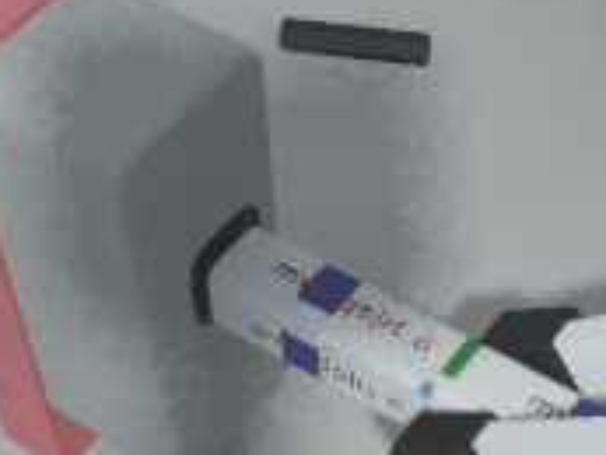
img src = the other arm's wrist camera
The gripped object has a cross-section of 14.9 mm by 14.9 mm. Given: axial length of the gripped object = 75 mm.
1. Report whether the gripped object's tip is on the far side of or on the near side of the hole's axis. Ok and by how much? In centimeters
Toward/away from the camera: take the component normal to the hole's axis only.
Far side, 0.1 cm
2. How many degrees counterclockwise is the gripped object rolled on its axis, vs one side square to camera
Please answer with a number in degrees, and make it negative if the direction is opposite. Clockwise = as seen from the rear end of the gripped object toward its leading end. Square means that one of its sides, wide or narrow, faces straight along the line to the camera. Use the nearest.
-34
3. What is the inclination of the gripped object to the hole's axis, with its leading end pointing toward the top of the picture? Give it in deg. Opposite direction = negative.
0
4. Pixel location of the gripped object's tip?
[234, 274]
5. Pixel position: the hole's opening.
[227, 265]
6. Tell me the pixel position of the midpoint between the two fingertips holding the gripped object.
[467, 410]
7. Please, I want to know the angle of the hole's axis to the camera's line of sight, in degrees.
63°
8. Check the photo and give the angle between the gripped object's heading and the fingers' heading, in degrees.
37°
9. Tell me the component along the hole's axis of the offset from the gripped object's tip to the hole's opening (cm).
0.1 cm
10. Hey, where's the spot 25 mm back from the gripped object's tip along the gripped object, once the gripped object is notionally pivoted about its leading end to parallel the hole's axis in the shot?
[348, 335]
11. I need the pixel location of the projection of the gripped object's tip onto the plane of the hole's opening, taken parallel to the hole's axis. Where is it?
[228, 271]
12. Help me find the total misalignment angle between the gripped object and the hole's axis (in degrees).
0°
